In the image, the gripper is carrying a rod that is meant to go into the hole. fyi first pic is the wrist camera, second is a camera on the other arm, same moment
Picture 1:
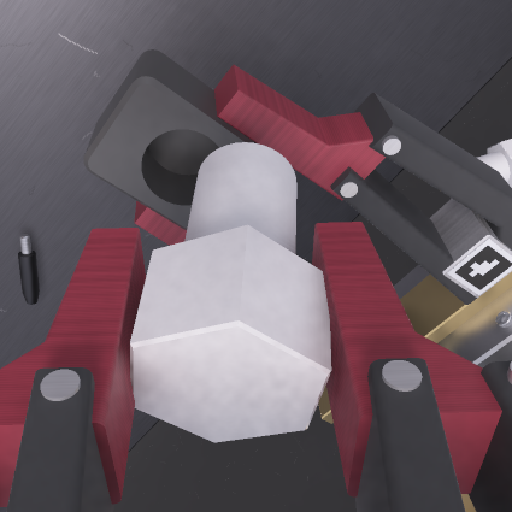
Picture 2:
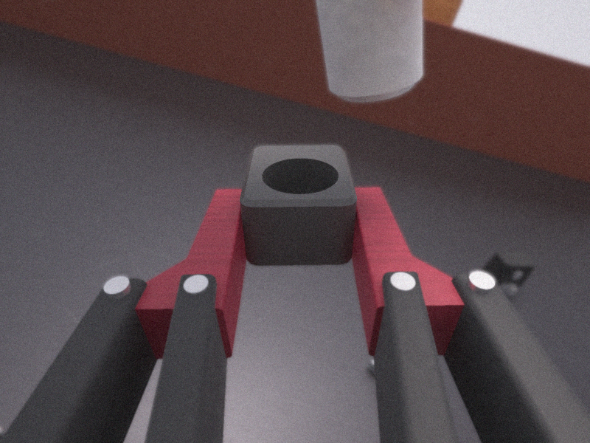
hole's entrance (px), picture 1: (183, 168)
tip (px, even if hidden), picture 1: (247, 178)
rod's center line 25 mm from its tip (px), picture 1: (238, 266)
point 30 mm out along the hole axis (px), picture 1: (177, 238)
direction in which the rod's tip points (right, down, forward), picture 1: [0.08, -0.73, 0.68]
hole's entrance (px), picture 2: (300, 174)
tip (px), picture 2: (375, 88)
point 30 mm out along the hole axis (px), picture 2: (299, 54)
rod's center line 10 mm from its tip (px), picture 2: (371, 40)
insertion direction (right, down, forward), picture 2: [0.01, 0.82, 0.57]
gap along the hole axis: 23.7 mm
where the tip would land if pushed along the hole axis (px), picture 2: (365, 183)
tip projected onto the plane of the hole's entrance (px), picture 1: (243, 129)

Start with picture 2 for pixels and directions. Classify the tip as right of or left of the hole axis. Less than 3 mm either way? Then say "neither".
right

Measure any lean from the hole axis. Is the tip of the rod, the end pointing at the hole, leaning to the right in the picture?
Yes

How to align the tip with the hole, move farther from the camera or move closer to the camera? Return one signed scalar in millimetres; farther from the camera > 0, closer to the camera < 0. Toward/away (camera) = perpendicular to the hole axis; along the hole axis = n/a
3.6

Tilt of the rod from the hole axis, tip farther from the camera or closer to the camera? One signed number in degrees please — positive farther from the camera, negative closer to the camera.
2

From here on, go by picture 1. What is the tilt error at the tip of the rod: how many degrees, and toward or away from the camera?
9° toward the camera

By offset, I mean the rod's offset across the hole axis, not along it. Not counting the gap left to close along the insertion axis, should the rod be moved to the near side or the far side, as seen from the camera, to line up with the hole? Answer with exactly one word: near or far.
far

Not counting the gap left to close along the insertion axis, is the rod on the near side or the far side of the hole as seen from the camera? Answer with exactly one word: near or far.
near
